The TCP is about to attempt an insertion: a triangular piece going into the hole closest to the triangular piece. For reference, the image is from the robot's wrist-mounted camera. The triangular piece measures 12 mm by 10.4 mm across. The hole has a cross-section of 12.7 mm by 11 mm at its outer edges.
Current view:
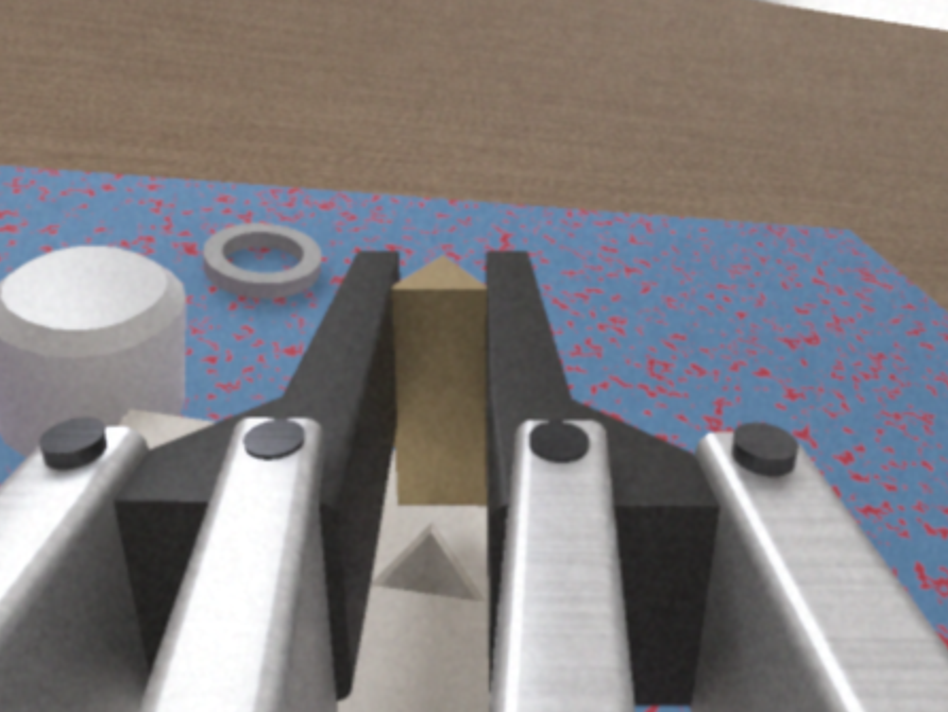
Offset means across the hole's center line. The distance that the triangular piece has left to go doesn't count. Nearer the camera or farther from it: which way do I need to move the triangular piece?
Nearer the camera.
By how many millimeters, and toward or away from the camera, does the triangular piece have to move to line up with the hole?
7.0 mm toward the camera.
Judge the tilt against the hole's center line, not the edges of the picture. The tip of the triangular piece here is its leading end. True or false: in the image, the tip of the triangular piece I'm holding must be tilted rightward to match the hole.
False
